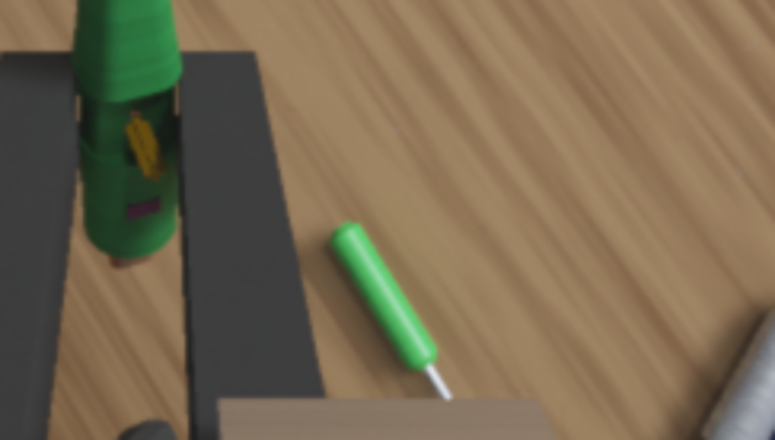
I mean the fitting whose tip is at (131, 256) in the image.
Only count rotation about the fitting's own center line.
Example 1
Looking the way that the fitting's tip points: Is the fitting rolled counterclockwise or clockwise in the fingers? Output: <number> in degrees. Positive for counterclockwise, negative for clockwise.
18.4
